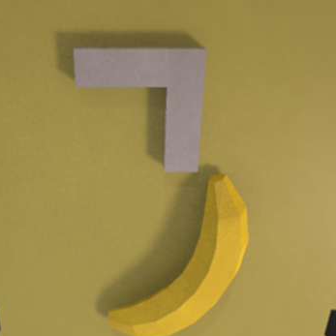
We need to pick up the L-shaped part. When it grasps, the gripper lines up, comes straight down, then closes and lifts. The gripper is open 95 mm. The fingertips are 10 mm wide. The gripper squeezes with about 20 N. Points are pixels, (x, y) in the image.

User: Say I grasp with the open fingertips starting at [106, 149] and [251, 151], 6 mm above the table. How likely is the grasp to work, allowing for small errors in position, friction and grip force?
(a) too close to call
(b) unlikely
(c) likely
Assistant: c
